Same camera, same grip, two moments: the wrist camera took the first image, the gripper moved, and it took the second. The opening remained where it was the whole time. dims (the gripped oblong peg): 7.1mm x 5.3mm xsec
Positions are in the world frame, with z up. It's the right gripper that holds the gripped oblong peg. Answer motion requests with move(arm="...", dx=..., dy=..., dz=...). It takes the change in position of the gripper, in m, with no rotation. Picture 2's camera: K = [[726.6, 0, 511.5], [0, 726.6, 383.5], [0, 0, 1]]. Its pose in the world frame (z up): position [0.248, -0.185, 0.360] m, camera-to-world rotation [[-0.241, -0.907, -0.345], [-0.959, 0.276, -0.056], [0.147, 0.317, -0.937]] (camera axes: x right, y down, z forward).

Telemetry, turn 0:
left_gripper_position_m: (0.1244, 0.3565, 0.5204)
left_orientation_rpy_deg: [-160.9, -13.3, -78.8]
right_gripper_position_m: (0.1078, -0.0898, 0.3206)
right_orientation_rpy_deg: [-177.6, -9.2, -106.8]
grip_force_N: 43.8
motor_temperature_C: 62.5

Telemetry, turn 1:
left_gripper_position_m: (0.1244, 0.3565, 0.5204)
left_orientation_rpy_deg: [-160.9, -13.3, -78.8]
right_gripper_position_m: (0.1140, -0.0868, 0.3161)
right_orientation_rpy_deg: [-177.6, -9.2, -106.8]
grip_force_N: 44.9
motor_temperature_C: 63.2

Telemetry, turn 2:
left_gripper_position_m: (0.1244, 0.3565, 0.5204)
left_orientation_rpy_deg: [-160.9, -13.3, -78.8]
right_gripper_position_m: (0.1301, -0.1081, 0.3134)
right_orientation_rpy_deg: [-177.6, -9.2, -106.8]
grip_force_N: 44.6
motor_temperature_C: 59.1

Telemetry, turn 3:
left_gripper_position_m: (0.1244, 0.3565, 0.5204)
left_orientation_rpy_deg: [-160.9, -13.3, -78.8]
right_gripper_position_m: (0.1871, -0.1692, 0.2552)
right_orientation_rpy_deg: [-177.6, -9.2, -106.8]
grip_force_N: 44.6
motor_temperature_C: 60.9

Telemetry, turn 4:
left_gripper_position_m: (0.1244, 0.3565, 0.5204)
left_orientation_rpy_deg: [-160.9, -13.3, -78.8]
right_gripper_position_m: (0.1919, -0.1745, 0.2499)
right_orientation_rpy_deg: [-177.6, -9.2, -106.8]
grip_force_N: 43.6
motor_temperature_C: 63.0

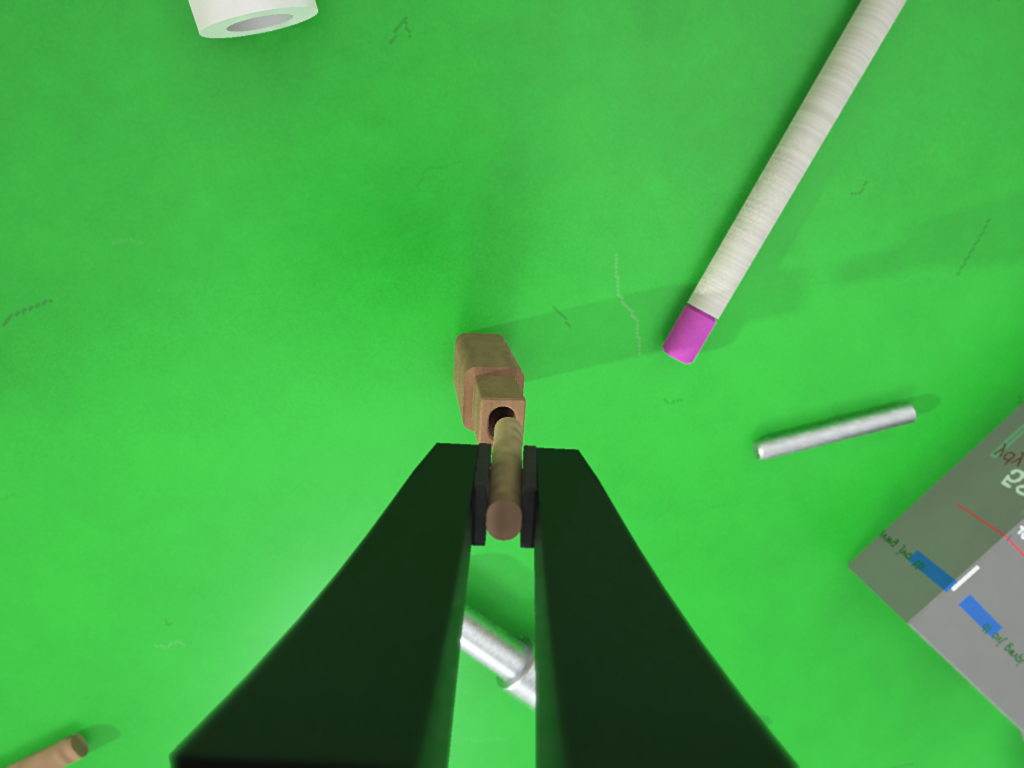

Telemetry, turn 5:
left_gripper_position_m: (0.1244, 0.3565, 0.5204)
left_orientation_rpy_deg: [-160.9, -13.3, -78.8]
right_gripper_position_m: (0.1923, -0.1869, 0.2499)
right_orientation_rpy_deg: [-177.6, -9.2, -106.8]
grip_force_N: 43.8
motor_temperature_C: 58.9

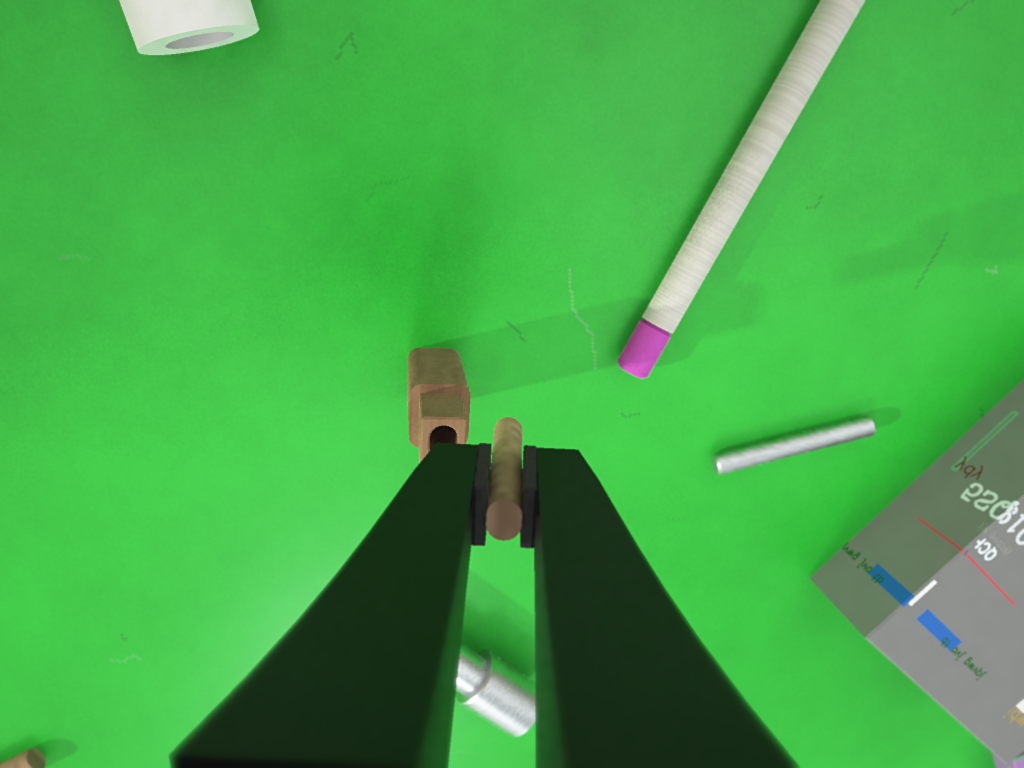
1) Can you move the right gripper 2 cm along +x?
move(arm="right", dx=0.0200, dy=0.0000, dz=0.0000)
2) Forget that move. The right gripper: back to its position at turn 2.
move(arm="right", dx=-0.0622, dy=0.0788, dz=0.0635)
